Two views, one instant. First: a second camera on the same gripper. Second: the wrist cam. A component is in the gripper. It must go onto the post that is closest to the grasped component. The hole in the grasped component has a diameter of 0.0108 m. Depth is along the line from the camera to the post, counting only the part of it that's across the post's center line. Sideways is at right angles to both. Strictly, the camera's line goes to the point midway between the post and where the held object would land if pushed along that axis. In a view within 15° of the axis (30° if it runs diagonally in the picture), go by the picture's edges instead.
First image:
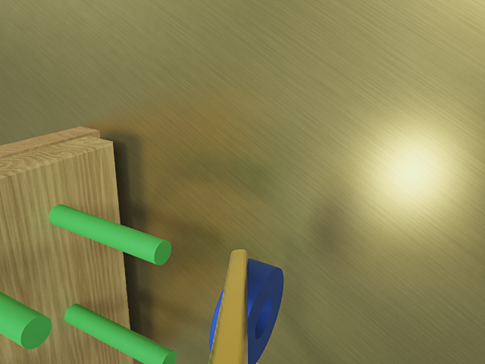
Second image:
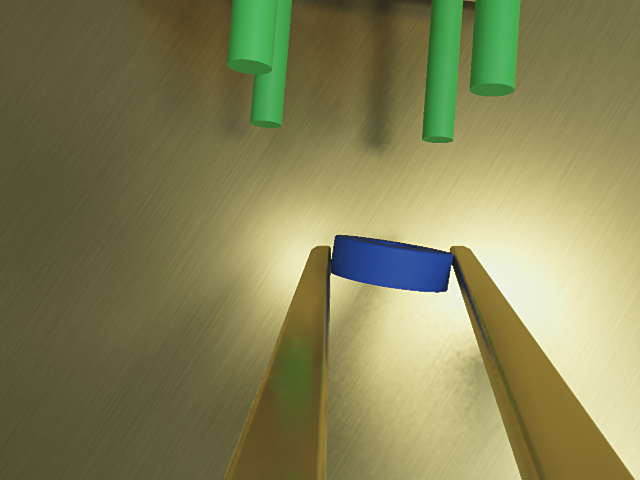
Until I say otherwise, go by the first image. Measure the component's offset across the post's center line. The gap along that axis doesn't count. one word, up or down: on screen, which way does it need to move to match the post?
up

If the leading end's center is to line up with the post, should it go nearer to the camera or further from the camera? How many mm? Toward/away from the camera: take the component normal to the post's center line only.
nearer, 5 mm

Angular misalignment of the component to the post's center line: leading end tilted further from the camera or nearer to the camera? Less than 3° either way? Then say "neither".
nearer

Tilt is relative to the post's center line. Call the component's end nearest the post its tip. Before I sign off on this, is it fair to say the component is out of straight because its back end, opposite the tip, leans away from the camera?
Yes
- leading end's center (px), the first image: [234, 307]
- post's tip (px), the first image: [162, 252]
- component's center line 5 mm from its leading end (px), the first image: [251, 314]
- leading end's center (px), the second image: [393, 243]
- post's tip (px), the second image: [437, 139]
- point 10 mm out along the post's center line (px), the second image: [434, 181]
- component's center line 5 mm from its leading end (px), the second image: [390, 265]
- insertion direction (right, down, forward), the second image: [0.08, -1.00, 0.05]
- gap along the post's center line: 25 mm
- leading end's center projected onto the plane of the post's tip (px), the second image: [401, 136]
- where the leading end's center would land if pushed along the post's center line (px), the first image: [163, 279]

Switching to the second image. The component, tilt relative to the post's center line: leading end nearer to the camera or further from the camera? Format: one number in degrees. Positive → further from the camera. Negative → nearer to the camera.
-5.1

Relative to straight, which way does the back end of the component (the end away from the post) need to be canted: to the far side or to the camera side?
Camera side
